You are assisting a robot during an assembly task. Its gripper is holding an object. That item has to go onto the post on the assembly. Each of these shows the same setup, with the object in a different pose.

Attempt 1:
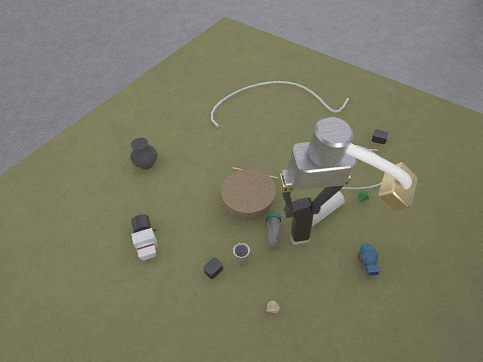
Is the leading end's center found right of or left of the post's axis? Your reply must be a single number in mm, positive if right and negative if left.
-2

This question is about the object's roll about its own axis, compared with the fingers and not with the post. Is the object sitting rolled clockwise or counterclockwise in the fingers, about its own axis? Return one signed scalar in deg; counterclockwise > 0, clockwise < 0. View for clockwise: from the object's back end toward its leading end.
-2.0

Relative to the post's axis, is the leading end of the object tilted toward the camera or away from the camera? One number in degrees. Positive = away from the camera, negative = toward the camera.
-10.5

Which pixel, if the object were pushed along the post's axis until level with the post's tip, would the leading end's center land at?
(301, 214)

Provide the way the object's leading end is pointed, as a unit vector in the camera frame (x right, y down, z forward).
[0.28, 0.76, 0.59]

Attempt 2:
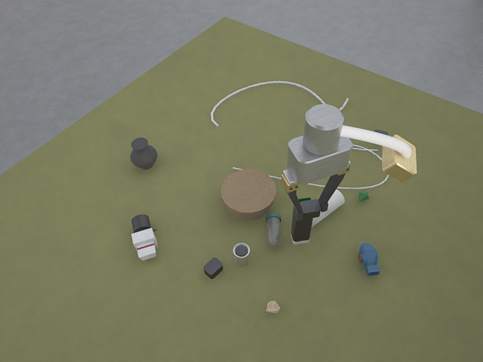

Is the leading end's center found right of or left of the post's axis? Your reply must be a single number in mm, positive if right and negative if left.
10

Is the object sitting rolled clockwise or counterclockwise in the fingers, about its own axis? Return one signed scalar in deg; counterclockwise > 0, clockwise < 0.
-11.5

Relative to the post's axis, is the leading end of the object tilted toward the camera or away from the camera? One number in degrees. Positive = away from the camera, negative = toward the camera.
0.0

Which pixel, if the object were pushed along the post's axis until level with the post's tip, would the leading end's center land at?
(308, 215)

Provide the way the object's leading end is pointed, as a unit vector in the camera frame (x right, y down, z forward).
[0.05, 0.62, 0.78]

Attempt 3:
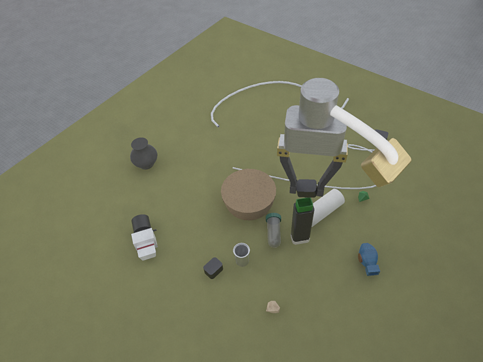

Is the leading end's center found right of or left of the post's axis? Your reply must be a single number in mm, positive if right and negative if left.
2

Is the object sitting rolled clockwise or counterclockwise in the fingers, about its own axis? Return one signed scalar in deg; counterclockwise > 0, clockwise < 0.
0.5

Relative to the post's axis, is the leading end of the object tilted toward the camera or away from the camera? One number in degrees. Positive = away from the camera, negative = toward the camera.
6.6

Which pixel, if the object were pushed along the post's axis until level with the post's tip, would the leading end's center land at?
(305, 201)

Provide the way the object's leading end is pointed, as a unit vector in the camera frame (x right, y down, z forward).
[0.22, 0.54, 0.81]

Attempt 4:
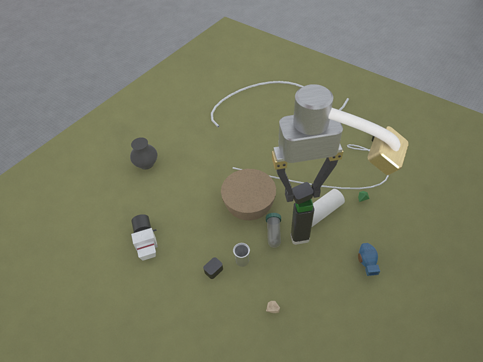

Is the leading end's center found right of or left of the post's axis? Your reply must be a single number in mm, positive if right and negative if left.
-5

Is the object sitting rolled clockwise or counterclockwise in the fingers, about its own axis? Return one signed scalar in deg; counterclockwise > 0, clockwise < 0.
13.3

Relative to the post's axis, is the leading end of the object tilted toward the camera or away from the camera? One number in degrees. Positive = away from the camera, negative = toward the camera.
10.2

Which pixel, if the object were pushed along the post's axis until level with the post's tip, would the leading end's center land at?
(301, 203)

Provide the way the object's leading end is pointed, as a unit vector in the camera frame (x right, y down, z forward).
[0.11, 0.47, 0.87]

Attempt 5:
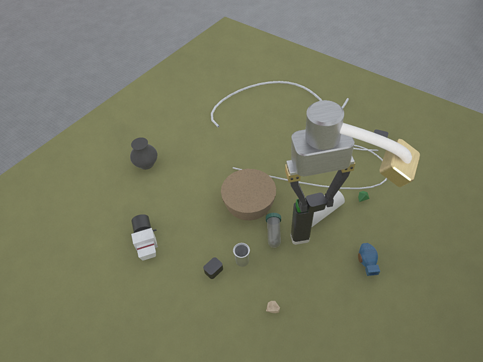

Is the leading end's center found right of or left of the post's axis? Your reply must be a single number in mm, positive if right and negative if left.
17

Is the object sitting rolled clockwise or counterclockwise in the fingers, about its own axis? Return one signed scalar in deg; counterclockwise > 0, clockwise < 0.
8.0

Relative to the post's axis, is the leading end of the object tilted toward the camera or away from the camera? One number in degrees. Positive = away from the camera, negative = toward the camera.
-1.4

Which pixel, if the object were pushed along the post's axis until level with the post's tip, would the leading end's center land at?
(314, 206)

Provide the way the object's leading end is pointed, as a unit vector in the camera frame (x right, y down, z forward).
[-0.02, 0.63, 0.78]

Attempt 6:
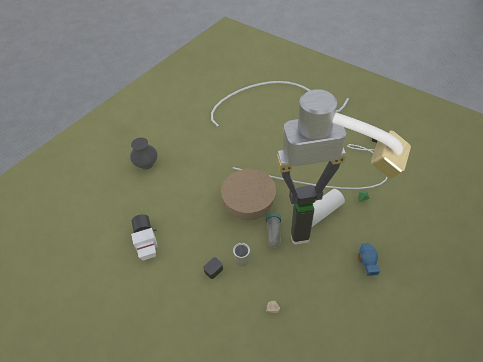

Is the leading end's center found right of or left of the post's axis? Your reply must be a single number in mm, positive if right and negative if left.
0

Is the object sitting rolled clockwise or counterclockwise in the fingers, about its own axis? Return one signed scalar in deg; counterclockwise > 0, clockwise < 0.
0.0

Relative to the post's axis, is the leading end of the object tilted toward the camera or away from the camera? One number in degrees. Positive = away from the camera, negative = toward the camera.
0.0

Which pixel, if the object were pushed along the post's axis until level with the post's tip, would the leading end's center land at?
(304, 202)

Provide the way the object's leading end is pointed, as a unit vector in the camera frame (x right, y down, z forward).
[0.05, 0.62, 0.78]

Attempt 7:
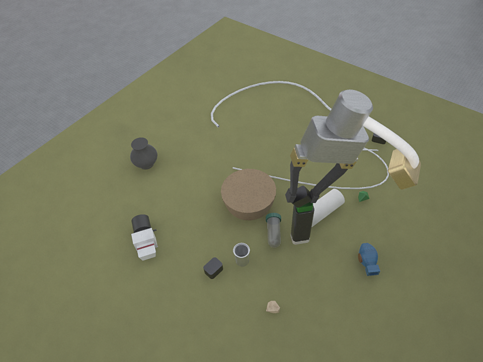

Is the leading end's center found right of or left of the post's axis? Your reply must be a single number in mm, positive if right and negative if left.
-4

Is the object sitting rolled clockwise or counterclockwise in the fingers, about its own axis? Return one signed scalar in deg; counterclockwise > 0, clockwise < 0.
-0.1

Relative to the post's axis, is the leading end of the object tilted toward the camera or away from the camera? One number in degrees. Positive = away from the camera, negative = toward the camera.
12.1

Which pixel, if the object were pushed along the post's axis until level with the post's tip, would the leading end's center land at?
(302, 202)

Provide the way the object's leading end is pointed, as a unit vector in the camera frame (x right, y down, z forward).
[0.56, 0.45, 0.70]
